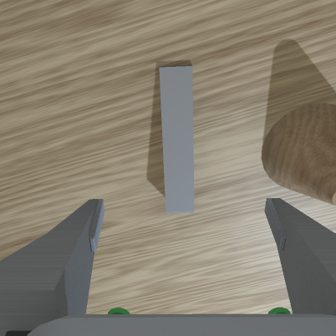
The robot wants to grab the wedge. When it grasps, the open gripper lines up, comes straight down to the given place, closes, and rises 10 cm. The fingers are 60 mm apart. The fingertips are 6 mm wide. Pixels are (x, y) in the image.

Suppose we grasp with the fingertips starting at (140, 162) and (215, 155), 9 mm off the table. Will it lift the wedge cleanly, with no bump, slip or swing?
Yes.
